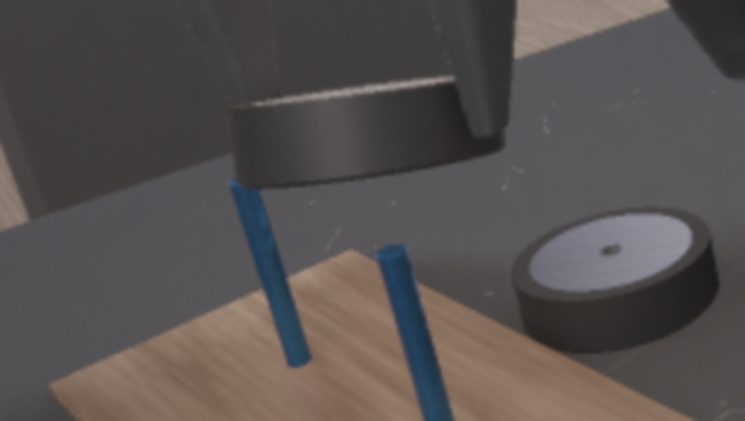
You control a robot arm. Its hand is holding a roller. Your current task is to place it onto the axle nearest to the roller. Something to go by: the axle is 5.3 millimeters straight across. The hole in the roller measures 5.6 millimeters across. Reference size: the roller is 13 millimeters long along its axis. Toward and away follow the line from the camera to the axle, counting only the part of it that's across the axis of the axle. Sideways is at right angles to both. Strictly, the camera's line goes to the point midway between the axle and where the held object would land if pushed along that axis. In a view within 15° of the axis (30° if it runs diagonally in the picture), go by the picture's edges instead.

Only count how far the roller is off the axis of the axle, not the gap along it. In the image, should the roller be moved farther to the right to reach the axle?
No
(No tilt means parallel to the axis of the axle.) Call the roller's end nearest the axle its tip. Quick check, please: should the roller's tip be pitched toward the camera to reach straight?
No
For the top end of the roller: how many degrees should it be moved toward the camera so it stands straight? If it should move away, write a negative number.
+14.0°
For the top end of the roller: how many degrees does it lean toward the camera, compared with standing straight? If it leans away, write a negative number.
-14.0°
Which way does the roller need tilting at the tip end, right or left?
Right
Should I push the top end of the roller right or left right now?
Left
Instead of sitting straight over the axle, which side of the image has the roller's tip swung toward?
Left
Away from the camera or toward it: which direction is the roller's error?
Away from the camera.
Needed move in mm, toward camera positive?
2.6 mm
